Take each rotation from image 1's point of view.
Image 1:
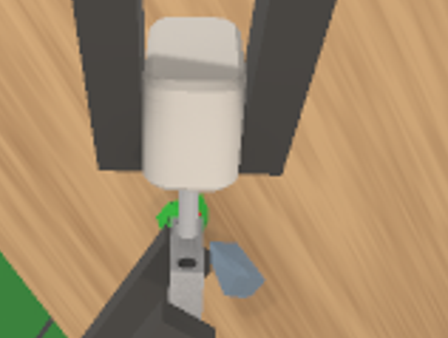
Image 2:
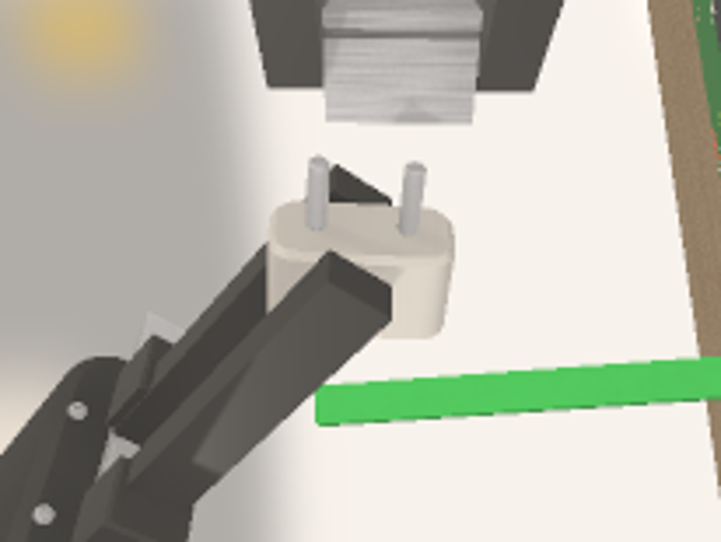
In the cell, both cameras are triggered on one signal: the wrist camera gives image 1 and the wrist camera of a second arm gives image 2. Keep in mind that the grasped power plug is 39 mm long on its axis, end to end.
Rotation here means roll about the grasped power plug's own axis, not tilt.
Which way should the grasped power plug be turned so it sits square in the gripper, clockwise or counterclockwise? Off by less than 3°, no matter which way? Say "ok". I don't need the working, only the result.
ok
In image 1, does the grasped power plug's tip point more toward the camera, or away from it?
away
